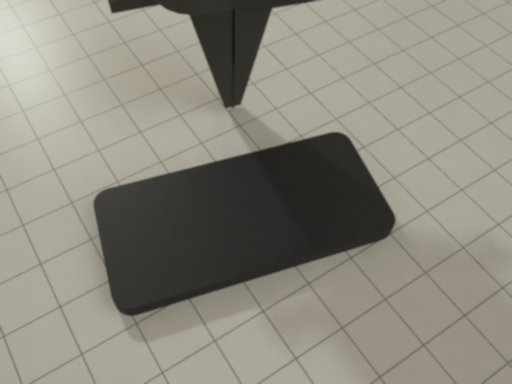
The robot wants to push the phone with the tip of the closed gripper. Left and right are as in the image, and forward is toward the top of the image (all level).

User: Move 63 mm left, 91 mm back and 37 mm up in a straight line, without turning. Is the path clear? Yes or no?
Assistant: Yes
